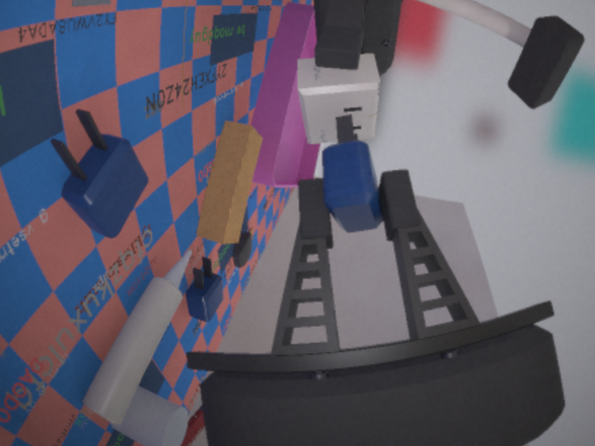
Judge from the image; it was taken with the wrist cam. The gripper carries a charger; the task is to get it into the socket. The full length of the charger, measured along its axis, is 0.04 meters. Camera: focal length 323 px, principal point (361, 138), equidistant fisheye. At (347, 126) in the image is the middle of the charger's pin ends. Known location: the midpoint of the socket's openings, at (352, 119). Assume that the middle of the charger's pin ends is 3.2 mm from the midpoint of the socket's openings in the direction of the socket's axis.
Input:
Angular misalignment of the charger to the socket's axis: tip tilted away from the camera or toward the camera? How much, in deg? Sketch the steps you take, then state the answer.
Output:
Tip at (347, 126)
30 mm back along its center line: (353, 192)
If it were straight, that would be at (356, 193)
The difference has a component of 1.6 px toward the camera
At about 1.14 px/mm, that's 1.6 / 1.14 = 1.4 mm
Its tail end leans asin(1.4 / 30) = 3° that way, so its tip points away from the camera
Answer: away, 3 deg

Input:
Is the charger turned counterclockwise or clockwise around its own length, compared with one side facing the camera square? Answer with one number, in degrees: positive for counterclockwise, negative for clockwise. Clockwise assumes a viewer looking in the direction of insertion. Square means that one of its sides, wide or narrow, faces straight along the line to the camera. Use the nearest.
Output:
8

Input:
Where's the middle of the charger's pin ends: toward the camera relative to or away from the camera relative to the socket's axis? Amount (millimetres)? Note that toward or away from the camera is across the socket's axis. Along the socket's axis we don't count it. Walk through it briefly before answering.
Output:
Tip at (347, 126), socket at (352, 119)
Gap along the axis ≈ 3.2 mm
Pushed straight in, it lands at (346, 119)
Its miss has a component of 0.4 px toward the camera
Scale that way ≈ 1.46 px/mm
Offset = 0.4 / 1.46 = 0.3 mm
Answer: toward, 0.3 mm

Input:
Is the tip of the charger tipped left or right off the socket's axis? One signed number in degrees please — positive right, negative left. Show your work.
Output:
Tip at (347, 126)
30 mm back along its center line: (353, 192)
If it were straight, that would be at (356, 193)
The difference has a component of 2.4 px left
At about 2.82 px/mm, that's 2.4 / 2.82 = 0.9 mm
Its tail end leans asin(0.9 / 30) = 2° that way, so its tip points right
Answer: 2

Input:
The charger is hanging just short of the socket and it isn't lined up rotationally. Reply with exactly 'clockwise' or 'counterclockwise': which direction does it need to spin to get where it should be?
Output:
clockwise
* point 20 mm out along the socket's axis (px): (359, 161)
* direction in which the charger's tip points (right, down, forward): [-0.11, -0.80, 0.59]
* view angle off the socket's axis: 53 deg
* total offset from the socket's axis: 2.8 mm
